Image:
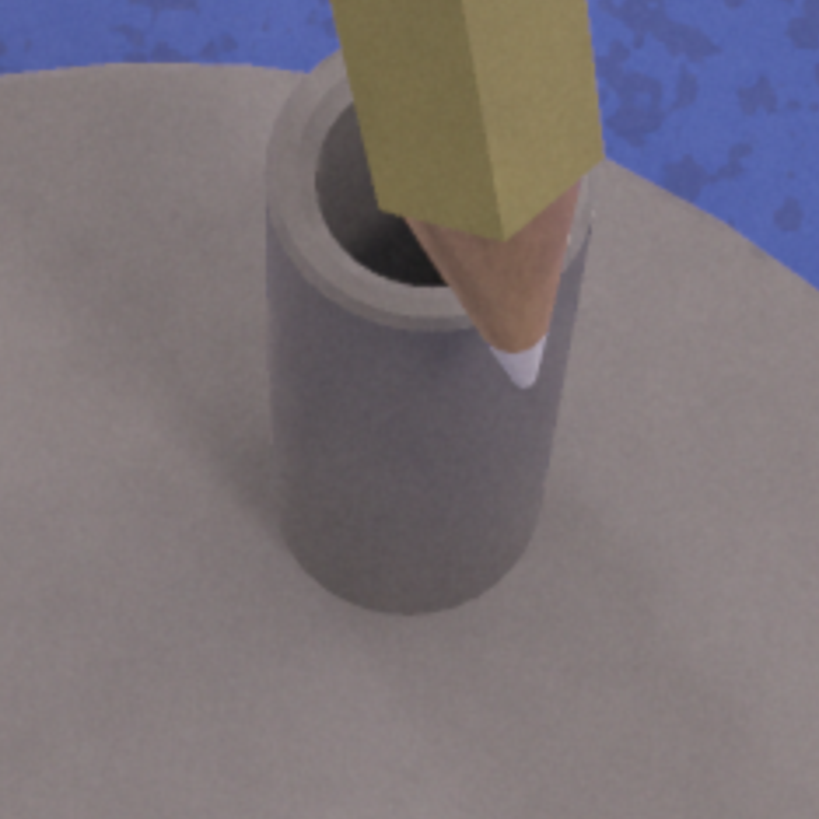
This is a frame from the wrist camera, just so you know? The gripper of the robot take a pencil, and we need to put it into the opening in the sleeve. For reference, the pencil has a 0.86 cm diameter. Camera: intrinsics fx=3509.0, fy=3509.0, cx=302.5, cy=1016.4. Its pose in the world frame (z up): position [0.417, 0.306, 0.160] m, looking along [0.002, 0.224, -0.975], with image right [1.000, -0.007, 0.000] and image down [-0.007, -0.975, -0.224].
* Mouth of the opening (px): [431, 171]
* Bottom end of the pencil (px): [524, 377]
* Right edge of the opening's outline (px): [547, 183]
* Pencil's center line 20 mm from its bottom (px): [474, 97]
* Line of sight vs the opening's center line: 27°
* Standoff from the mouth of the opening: 2.3 mm
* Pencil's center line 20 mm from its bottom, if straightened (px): [563, 124]
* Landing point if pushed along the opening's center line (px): [520, 401]
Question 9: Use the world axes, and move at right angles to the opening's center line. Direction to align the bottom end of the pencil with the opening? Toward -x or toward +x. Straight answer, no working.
-x
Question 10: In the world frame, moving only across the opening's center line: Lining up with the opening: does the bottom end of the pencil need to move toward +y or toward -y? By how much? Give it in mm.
+y, 9.5 mm
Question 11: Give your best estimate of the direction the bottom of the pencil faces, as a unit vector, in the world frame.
[0.14, -0.05, -0.99]
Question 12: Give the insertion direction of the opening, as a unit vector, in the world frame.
[0.00, 0.00, -1.00]
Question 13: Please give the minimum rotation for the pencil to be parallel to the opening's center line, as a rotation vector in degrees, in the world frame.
[3, 8, 0]
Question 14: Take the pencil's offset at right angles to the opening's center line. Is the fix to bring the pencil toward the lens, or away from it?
Away from the lens, 9.0 mm.
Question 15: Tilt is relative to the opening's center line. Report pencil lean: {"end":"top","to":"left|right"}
{"end":"top","to":"left"}
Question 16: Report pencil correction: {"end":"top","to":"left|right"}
{"end":"top","to":"right"}
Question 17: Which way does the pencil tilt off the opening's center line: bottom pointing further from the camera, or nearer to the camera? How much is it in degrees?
Nearer, 2°
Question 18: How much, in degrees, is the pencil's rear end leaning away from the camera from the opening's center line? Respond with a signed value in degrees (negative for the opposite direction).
2
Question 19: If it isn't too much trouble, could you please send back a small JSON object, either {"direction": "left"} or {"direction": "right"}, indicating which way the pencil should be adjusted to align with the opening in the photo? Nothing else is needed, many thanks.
{"direction": "left"}
